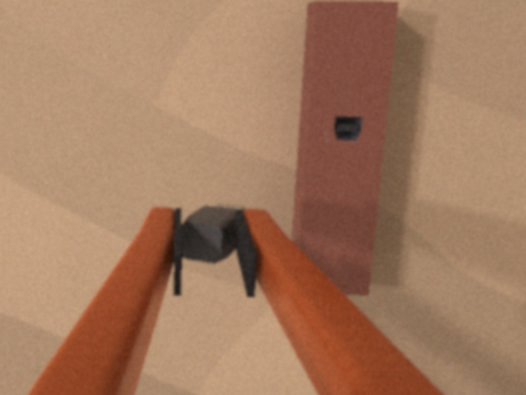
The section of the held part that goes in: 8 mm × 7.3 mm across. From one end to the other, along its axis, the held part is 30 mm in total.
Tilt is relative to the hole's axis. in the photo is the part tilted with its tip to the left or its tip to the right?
right
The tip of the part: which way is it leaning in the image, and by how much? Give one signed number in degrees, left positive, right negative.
-16°
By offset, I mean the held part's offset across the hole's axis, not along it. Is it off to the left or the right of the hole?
left
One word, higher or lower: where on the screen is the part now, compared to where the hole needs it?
lower
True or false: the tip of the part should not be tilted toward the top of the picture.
False
